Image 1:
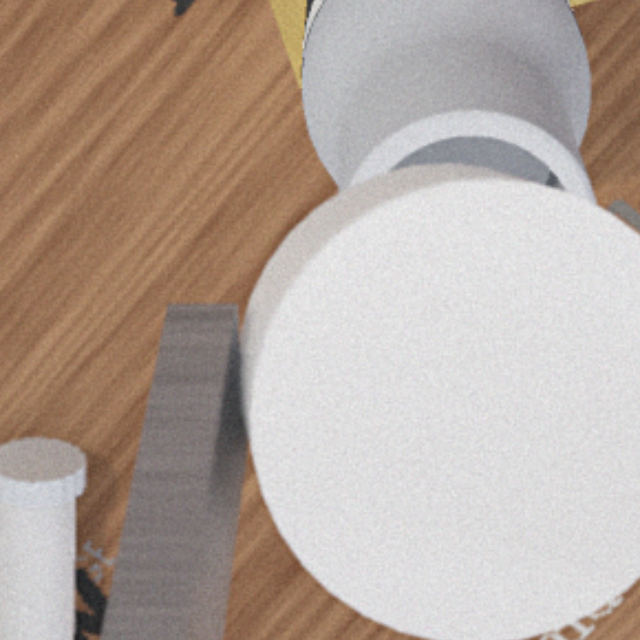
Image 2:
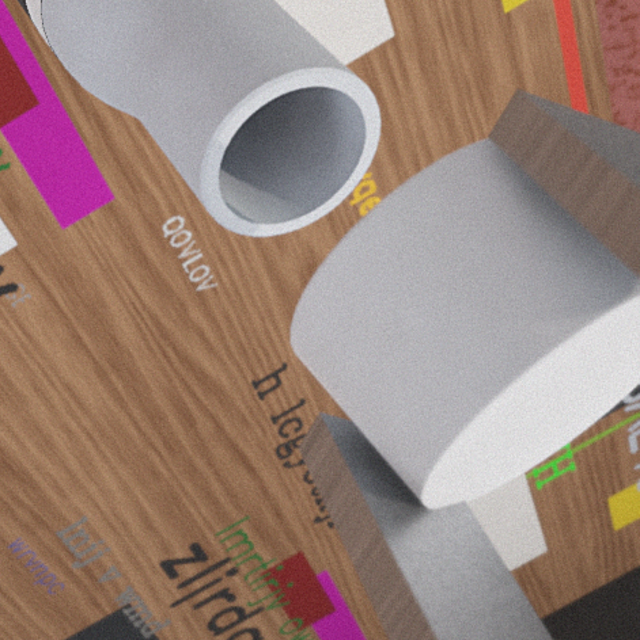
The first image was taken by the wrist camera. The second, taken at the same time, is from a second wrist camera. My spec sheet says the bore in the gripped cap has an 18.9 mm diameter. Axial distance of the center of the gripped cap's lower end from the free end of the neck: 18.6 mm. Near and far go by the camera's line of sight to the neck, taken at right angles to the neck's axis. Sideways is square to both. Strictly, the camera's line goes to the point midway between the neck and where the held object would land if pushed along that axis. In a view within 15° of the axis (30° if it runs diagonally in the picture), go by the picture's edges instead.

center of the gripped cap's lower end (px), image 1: (442, 367)
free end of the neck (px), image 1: (469, 237)
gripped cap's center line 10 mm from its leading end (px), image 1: (470, 396)
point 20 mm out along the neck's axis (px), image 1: (489, 367)
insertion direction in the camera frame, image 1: [-0.05, -0.39, 0.92]
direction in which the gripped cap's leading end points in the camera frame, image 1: [-0.16, -0.12, 0.98]
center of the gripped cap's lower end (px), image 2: (416, 253)
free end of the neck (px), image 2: (292, 158)
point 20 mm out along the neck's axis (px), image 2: (413, 292)
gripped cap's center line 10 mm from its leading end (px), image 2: (508, 347)
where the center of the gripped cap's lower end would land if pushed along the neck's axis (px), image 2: (301, 131)
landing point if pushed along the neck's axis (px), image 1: (430, 246)
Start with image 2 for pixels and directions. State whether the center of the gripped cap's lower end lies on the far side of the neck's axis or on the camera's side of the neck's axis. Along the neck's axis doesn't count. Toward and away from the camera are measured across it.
camera's side
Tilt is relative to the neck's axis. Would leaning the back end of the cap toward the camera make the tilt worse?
No
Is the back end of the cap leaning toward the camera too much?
No
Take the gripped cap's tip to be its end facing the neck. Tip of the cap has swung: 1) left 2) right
1
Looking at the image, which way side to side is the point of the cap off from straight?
Left
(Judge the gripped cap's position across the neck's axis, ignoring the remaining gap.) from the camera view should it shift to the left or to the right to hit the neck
to the left
